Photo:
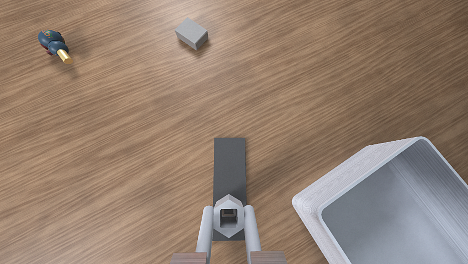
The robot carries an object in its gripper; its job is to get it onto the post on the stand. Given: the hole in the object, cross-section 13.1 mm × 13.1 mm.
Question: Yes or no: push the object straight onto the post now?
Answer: Yes. It's lined up and straight, so slide it straight on.
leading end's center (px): [228, 209]
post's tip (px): [228, 208]
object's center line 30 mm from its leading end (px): [228, 217]
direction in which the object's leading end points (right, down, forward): [-0.03, 0.23, 0.97]
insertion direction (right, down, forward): [-0.03, 0.23, 0.97]
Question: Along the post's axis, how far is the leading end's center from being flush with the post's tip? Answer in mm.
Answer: Unclear from nearly end-on: roughly 0 to 16 mm. A side view would settle it.
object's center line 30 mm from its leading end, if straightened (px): [228, 217]
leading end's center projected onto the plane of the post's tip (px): [228, 209]
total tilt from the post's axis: 0°
